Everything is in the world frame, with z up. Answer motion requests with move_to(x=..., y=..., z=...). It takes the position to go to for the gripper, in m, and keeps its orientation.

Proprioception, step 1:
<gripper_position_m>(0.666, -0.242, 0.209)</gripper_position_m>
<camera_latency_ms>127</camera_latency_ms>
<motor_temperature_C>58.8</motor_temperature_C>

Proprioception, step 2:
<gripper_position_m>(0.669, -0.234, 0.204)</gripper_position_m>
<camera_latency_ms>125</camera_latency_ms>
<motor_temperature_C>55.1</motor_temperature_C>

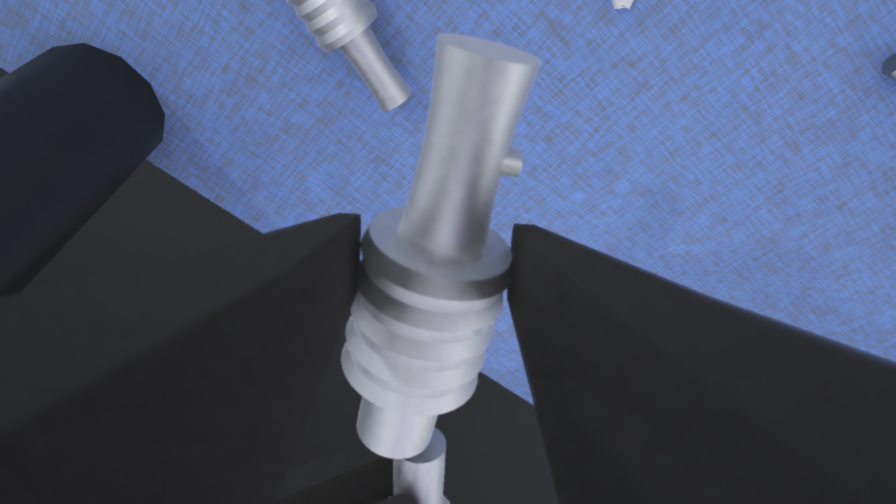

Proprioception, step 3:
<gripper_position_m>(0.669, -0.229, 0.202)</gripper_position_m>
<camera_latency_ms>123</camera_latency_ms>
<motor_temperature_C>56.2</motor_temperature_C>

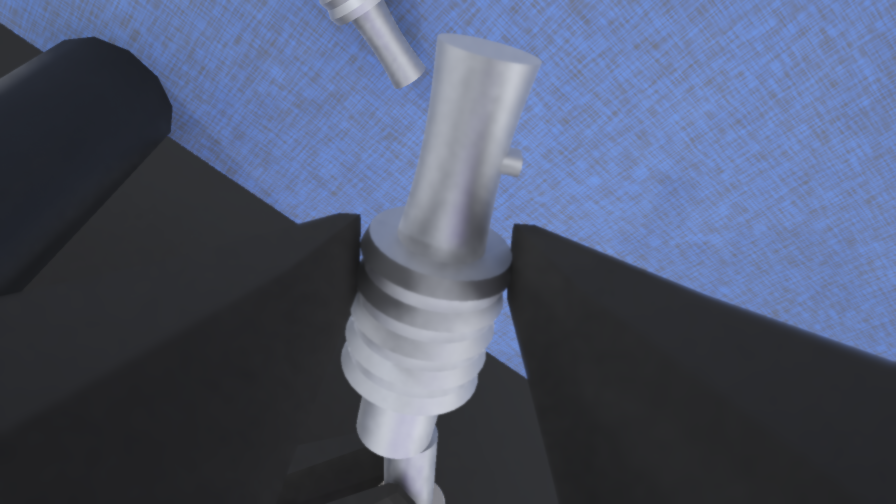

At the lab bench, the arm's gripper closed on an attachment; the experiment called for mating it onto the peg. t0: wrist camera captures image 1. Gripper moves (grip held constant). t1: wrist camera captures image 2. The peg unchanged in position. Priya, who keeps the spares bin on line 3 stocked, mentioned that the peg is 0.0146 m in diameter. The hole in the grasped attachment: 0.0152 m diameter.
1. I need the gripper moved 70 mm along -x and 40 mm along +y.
move_to(x=0.599, y=-0.189, z=0.202)
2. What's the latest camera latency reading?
123 ms
